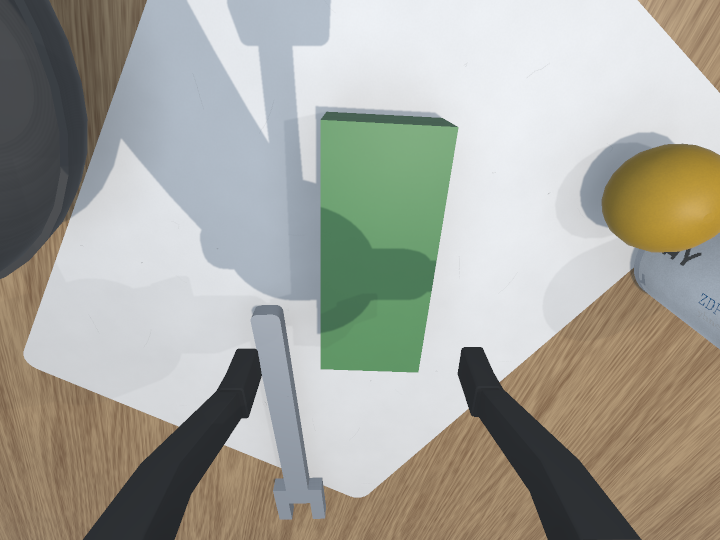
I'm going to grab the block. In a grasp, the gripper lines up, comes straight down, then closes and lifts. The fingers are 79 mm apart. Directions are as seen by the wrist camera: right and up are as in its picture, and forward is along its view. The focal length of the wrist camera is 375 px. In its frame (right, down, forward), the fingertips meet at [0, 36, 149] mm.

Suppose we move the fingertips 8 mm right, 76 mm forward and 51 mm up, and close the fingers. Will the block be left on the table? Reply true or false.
false
